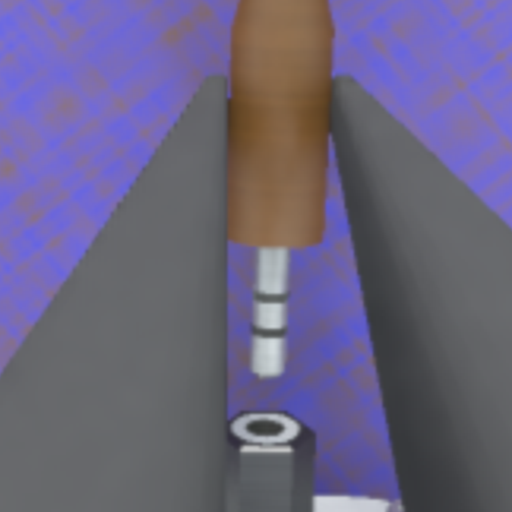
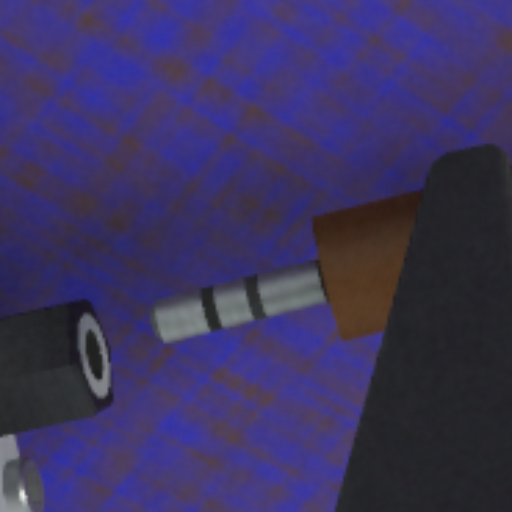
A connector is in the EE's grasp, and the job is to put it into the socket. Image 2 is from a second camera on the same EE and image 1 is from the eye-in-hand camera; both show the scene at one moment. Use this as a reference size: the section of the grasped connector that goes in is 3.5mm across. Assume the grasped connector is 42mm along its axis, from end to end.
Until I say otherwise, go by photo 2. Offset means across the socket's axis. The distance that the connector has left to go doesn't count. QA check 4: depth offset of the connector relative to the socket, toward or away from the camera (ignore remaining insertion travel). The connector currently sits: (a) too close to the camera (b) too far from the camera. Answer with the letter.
b
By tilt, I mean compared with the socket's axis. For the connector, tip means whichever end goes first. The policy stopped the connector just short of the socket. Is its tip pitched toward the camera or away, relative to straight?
Its tip is pitched toward the camera.
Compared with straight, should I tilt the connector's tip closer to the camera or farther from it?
Farther from the camera.
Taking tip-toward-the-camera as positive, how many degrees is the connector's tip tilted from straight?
6 degrees
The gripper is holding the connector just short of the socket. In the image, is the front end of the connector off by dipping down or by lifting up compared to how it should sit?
down
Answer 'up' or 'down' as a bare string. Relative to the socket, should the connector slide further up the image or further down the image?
down
